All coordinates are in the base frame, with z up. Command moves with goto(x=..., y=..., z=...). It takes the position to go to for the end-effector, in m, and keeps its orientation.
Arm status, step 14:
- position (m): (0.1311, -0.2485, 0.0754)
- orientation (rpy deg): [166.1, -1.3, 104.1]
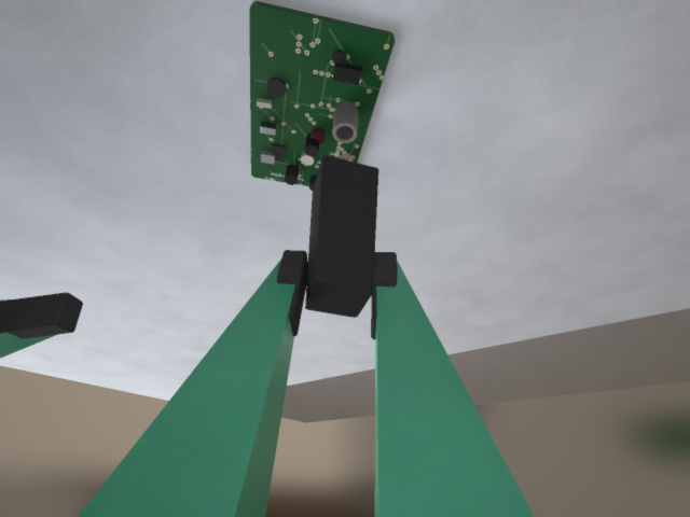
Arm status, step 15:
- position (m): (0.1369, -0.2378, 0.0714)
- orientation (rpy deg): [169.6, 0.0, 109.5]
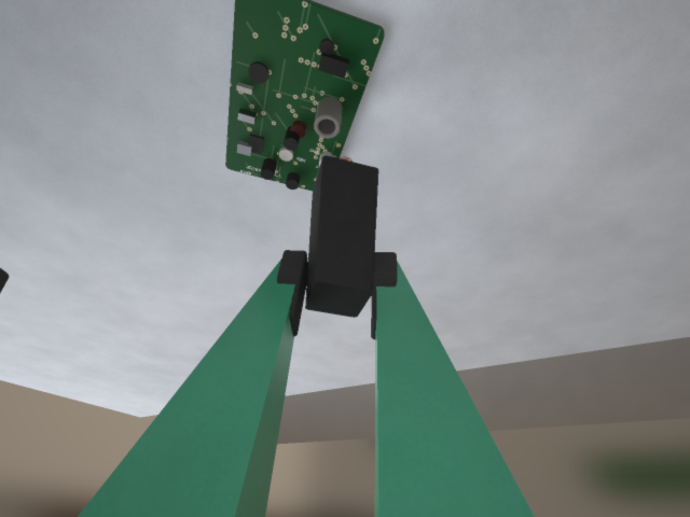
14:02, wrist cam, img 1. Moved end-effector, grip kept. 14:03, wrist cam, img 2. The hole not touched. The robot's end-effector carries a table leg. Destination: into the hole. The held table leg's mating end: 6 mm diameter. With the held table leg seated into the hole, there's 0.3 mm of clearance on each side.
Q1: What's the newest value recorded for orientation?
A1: [169.6, 0.0, 109.5]
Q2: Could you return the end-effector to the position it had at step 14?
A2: goto(x=0.1311, y=-0.2485, z=0.0754)
